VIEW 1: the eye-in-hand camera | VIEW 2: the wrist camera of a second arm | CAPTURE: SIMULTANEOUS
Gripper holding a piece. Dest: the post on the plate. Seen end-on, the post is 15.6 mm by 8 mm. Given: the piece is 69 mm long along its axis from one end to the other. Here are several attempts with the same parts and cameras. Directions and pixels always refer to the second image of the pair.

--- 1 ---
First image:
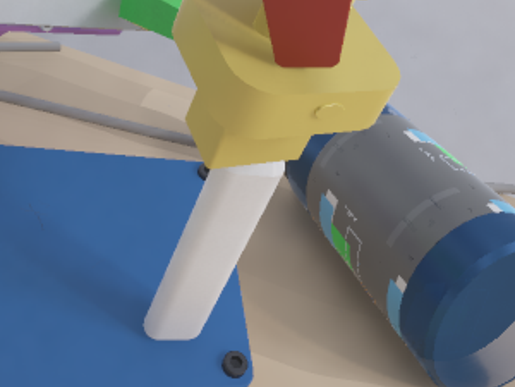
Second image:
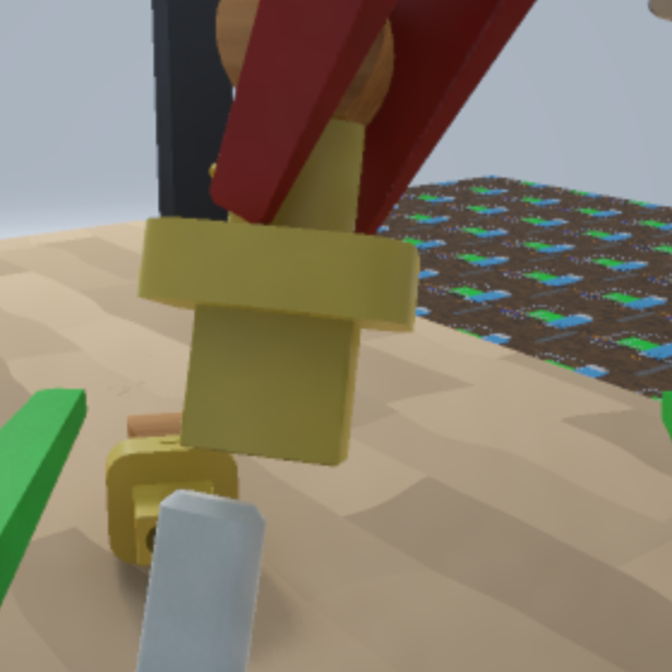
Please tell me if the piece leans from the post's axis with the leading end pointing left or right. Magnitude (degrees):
1 degree right
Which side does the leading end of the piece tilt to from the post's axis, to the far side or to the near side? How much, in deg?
0 degrees
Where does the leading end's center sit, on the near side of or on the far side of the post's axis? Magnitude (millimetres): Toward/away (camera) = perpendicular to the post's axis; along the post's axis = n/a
0.2 mm to the near side
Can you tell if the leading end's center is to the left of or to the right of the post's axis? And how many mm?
6.0 mm right
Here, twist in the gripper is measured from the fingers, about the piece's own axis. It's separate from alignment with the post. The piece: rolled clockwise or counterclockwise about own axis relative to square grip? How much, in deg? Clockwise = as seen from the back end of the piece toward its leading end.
28 degrees counterclockwise
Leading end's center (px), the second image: (265, 453)
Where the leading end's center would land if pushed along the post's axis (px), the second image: (258, 504)

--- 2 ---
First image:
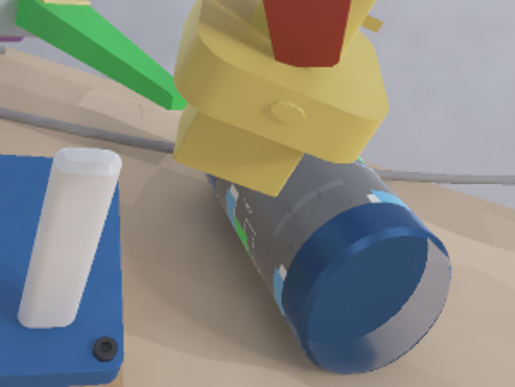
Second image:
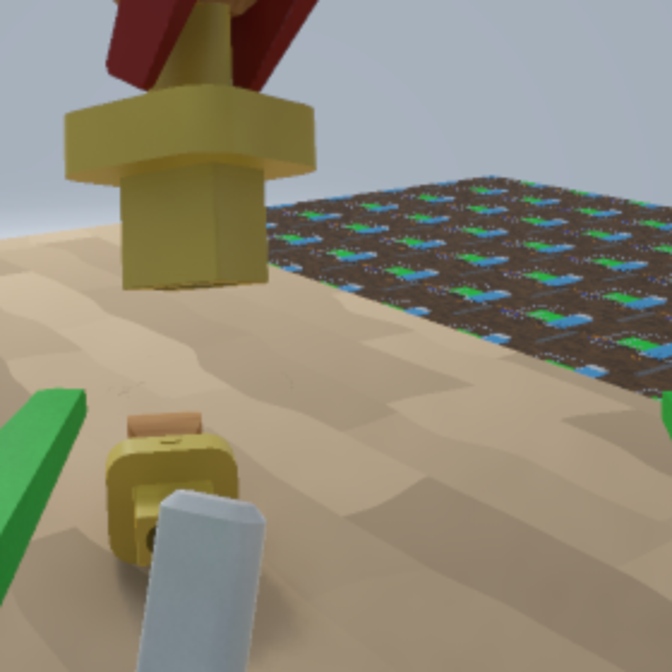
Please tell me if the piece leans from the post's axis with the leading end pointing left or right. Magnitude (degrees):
10 degrees right
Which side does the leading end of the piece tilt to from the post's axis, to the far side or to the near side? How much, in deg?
0 degrees
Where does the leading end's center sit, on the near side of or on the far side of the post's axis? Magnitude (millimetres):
31.6 mm to the far side
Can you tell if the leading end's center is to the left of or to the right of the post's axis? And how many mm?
7.5 mm left
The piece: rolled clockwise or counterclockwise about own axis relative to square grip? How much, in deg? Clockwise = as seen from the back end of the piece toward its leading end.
0 degrees
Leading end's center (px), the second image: (195, 286)
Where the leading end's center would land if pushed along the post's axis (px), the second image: (169, 466)

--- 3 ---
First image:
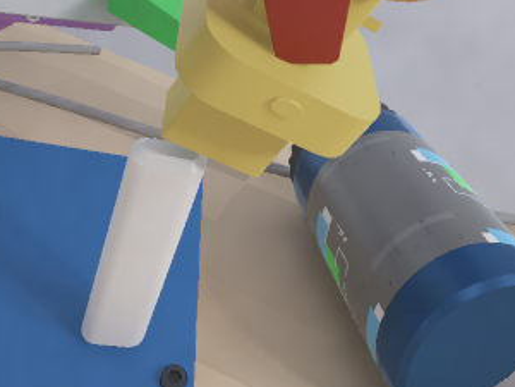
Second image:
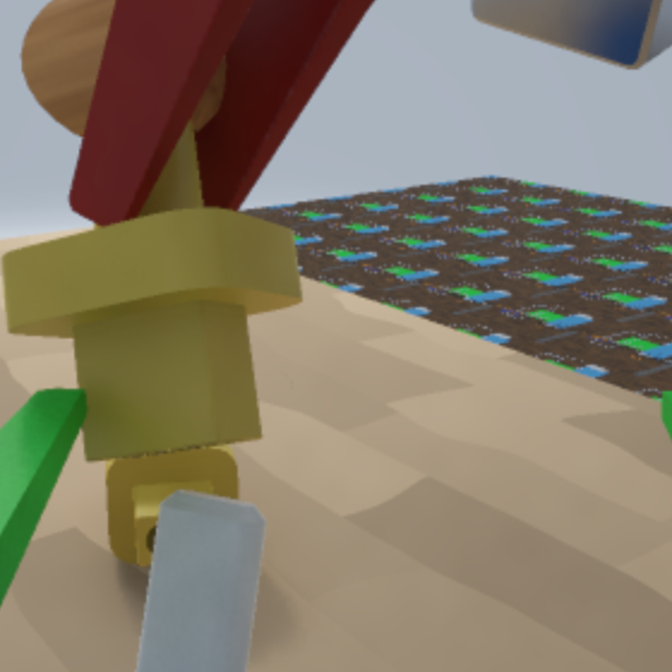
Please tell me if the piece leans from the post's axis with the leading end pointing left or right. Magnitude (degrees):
15 degrees right
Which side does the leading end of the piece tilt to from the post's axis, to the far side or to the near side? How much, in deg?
6 degrees to the near side
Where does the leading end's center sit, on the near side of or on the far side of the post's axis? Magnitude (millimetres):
2.6 mm to the far side
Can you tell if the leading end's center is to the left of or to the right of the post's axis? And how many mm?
6.4 mm left
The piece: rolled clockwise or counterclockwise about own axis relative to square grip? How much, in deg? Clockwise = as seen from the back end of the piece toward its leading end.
3 degrees counterclockwise
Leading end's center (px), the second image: (174, 450)
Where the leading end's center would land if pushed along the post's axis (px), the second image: (169, 489)
